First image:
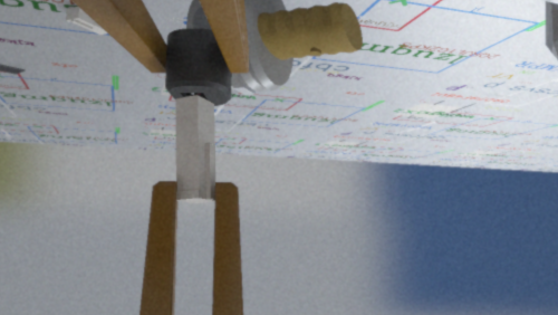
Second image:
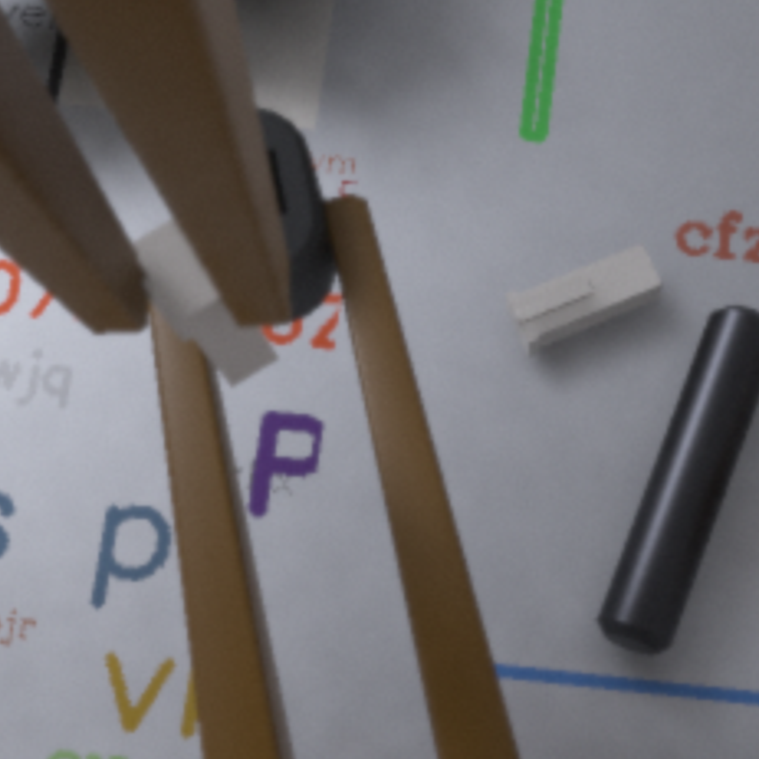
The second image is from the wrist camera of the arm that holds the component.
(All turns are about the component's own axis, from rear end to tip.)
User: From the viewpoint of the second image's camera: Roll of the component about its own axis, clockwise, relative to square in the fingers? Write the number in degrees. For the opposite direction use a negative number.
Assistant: -29
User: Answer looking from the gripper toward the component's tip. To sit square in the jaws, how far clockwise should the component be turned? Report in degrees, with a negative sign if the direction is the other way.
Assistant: +29
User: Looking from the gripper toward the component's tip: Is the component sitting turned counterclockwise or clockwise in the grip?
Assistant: counterclockwise
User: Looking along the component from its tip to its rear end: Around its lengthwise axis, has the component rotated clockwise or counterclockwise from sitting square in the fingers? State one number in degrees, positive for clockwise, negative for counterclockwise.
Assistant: +29
